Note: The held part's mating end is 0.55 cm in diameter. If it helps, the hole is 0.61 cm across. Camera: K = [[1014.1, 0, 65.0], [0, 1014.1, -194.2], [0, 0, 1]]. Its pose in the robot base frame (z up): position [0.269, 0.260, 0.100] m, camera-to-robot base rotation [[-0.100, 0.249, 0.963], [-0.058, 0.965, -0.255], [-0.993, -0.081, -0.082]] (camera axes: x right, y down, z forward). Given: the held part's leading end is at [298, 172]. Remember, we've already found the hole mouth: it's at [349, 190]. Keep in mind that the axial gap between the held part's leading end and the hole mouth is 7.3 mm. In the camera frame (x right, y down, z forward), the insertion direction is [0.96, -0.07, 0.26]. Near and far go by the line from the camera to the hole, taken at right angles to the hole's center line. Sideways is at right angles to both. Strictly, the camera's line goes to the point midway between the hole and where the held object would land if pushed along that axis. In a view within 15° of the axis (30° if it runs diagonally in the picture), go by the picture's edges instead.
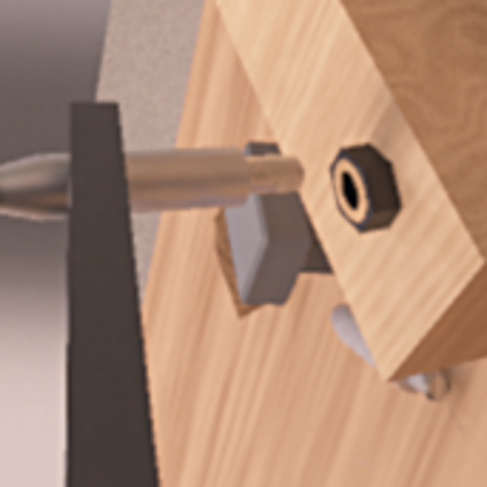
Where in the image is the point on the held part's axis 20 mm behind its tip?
[184, 178]
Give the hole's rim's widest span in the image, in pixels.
42 px
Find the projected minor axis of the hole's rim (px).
18 px
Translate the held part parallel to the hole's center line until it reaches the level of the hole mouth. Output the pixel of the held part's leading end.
[339, 164]
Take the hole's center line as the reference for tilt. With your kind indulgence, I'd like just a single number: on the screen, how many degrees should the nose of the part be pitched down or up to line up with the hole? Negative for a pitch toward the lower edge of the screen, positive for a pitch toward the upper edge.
+6°
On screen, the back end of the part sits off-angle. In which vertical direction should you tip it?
Down
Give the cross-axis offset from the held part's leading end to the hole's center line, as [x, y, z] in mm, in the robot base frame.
[-1.8, 3.6, -1.0]
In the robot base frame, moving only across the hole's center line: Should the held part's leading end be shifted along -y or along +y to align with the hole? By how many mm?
+y, 3.6 mm
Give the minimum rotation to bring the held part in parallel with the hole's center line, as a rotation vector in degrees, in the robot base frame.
[-7, 4, -2]
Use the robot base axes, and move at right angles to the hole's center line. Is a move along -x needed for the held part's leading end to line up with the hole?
yes
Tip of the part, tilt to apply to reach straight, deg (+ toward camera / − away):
6°
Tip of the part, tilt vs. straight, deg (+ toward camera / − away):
-6°
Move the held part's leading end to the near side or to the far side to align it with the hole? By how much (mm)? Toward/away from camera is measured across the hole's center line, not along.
near side, 1.2 mm
